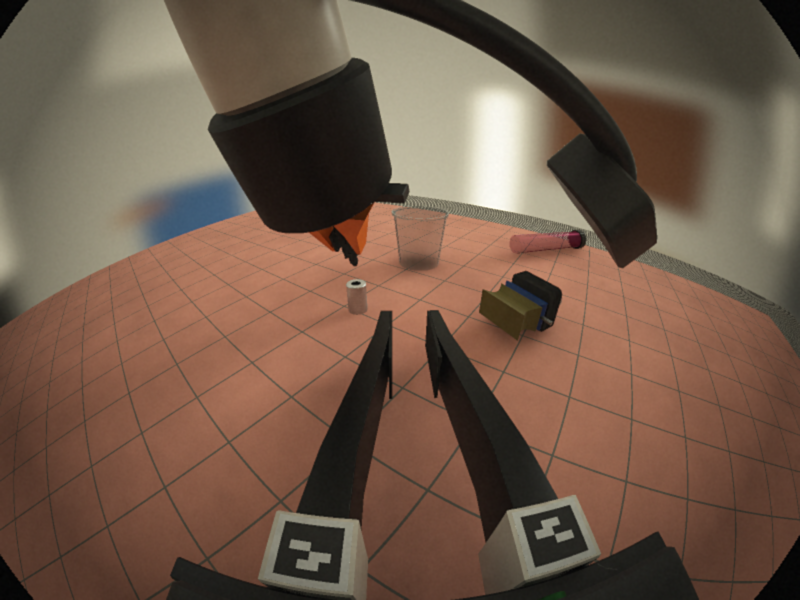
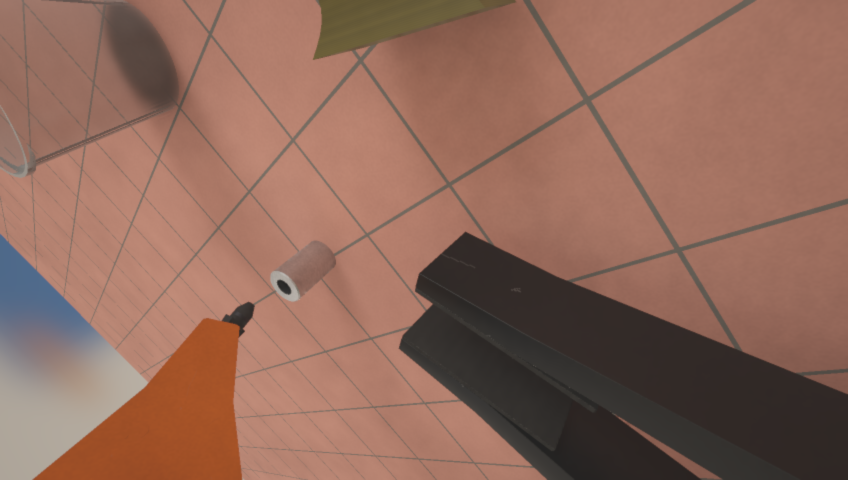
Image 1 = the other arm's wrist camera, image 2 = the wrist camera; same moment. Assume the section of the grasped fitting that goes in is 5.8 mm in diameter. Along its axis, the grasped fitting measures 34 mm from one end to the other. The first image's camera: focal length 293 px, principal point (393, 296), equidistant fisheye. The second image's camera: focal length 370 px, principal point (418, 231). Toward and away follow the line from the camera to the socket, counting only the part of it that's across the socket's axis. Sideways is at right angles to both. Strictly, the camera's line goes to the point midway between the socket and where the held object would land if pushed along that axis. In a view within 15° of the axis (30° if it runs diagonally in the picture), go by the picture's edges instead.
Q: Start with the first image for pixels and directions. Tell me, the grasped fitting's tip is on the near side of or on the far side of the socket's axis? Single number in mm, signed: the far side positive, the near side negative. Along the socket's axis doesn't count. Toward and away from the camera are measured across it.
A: 3.0
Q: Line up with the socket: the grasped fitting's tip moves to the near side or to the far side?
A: near side
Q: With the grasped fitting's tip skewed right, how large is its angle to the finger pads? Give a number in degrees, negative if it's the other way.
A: 11
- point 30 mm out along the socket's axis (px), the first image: (353, 240)
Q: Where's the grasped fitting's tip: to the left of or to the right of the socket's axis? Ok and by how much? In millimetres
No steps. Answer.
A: right, 0.6 mm
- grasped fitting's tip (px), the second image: (251, 304)
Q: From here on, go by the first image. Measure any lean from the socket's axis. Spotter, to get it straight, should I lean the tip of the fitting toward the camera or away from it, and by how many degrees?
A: Toward the camera, 3°
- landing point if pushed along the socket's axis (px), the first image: (356, 281)
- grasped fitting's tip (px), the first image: (355, 265)
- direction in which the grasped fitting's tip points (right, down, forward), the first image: [0.24, 0.80, 0.55]
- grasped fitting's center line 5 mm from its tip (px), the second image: (241, 316)
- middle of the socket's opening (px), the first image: (356, 283)
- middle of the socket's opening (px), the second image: (284, 287)
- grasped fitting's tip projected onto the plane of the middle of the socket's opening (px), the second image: (277, 282)
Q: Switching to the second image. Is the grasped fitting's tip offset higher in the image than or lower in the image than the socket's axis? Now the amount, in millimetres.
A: higher, 2.7 mm
